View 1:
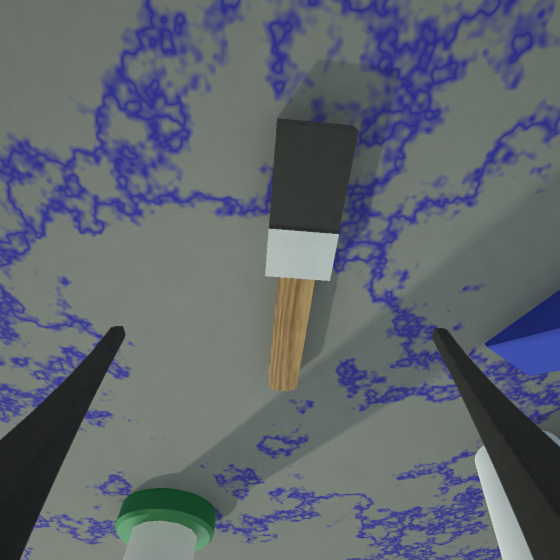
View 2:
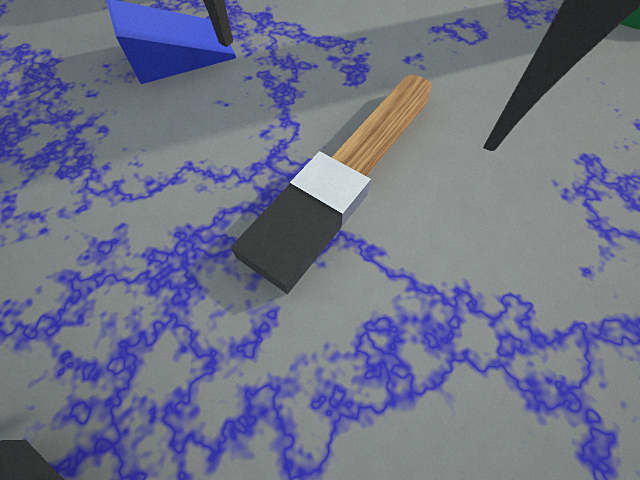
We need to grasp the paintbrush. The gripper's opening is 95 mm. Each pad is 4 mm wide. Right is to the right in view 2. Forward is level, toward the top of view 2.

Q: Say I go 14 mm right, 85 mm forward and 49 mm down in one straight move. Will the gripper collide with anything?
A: No
